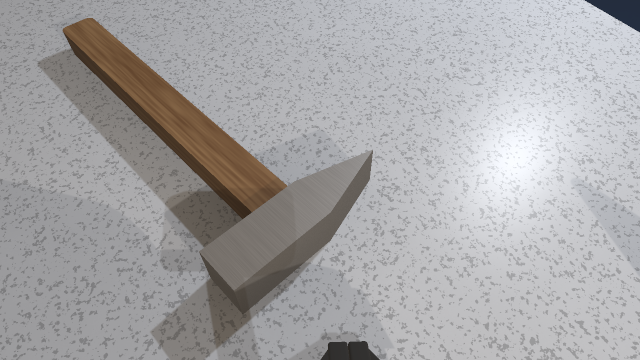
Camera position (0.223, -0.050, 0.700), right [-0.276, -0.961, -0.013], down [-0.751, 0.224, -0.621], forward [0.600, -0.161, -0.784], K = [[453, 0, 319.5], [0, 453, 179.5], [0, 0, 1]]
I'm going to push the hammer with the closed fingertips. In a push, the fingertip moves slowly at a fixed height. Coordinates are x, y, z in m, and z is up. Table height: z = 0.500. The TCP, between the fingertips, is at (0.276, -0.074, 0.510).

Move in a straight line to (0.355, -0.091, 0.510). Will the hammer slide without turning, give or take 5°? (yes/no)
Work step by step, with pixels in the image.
The push goes from (347, 359) to (331, 199).
In the image, it goes mostly up.
The center of mass is at (268, 211).
The push's line passes right of the center of mass.
Pushing up, right of the center of mass, turns it counterclockwise.
Answer: no

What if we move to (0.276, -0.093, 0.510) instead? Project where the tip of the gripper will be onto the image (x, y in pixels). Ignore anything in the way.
(391, 346)
